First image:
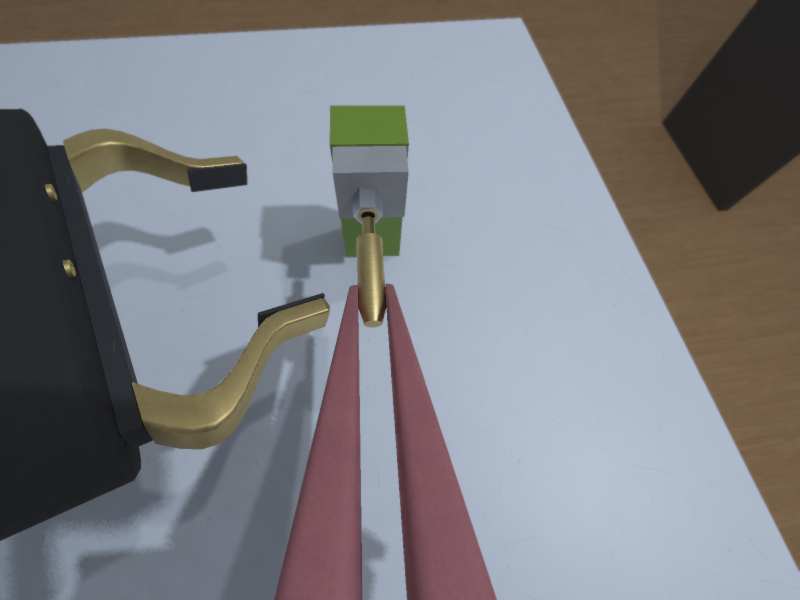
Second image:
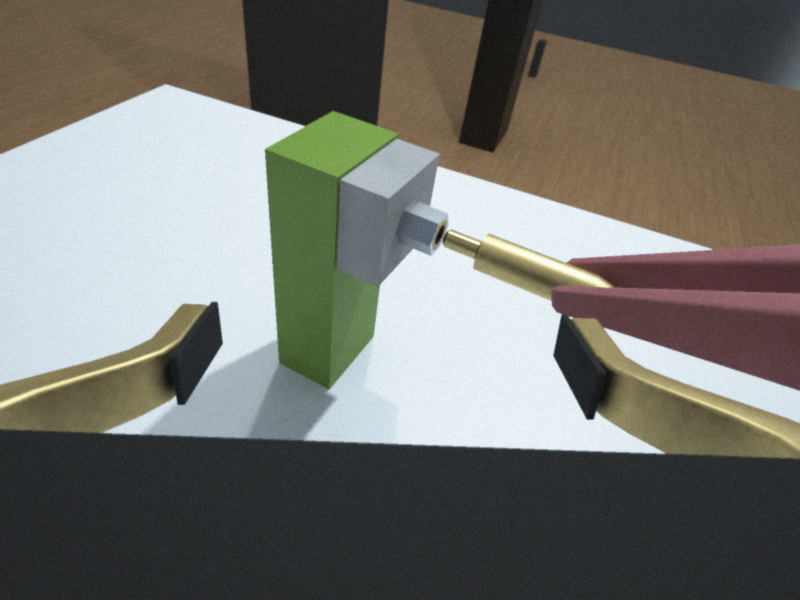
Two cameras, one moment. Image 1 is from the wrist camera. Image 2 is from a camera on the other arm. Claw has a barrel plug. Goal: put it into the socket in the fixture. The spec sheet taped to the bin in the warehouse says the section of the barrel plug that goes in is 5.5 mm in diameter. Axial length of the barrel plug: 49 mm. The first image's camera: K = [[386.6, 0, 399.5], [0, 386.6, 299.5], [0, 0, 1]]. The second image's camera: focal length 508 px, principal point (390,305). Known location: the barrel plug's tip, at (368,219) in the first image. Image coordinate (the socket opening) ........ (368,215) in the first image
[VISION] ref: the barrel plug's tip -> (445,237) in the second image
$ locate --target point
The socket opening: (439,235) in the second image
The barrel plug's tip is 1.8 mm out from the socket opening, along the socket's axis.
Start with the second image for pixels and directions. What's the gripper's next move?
It's lined up and straight, so guide it straight in.
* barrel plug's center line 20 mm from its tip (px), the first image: (370,259)
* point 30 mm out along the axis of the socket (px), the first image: (370,276)
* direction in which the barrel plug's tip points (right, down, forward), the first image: [-0.07, -0.90, 0.42]
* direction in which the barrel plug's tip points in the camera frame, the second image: [-0.87, -0.40, 0.28]
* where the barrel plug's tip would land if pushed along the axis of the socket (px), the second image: (439,234)
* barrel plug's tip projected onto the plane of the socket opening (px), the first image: (368,215)
